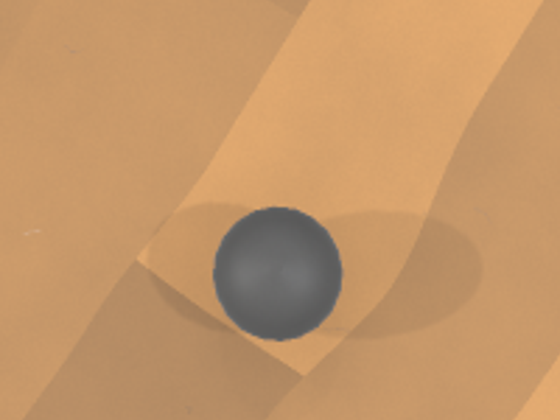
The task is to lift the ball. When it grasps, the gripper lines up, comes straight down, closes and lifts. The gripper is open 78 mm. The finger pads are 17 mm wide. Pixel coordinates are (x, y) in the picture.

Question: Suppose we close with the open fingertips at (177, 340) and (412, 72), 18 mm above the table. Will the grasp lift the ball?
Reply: Yes.
